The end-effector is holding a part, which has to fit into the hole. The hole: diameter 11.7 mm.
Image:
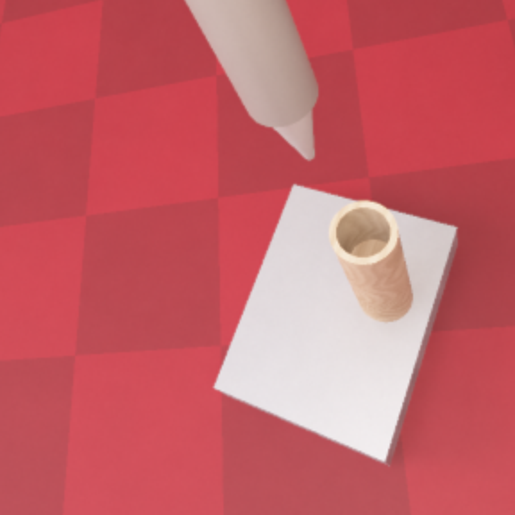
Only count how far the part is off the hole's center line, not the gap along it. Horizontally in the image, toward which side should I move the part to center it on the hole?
The right.
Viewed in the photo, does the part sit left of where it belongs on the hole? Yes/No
Yes
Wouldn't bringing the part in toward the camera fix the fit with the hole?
Yes
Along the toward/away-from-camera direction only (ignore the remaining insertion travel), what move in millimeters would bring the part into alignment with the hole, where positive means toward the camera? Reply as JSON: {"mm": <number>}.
{"mm": 5.5}
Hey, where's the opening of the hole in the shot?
(362, 232)
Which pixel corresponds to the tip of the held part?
(309, 155)
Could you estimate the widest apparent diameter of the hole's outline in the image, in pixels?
55 px
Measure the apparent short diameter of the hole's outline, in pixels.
50 px
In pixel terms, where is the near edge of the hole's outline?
(372, 256)
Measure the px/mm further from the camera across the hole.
4.3
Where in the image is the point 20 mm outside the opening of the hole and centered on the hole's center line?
(350, 195)
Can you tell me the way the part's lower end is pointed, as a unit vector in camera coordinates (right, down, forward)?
[0.37, 0.45, 0.81]
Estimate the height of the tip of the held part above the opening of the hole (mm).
31.0 mm
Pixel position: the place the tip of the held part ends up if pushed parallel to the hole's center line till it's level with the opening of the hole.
(335, 216)
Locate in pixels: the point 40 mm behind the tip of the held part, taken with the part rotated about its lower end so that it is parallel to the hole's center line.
(257, 29)
